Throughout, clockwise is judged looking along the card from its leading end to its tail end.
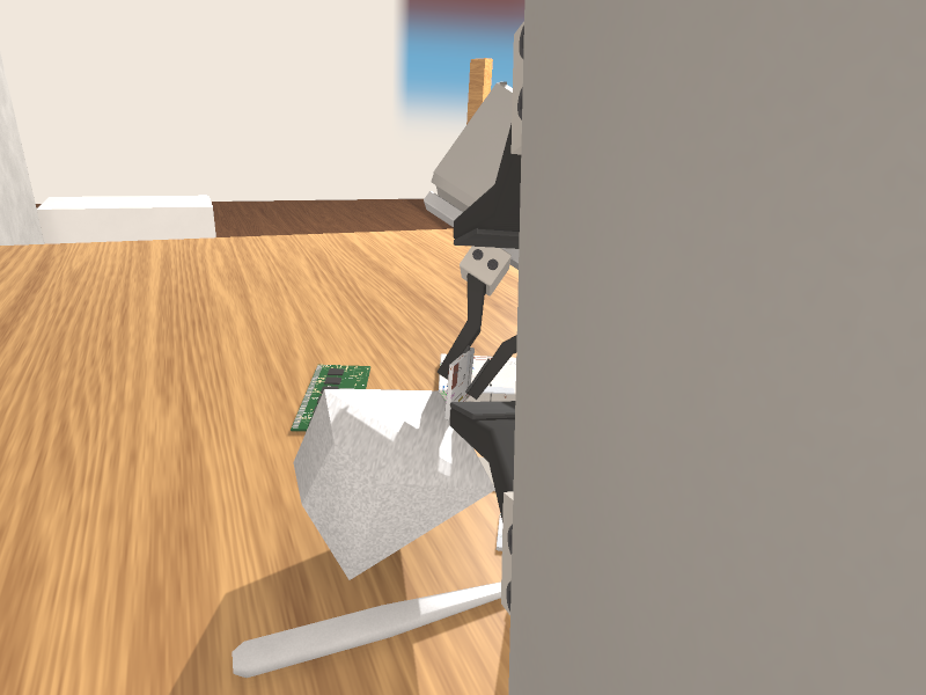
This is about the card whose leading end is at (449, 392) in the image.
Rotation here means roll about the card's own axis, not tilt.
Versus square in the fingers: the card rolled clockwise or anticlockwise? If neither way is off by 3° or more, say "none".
anticlockwise
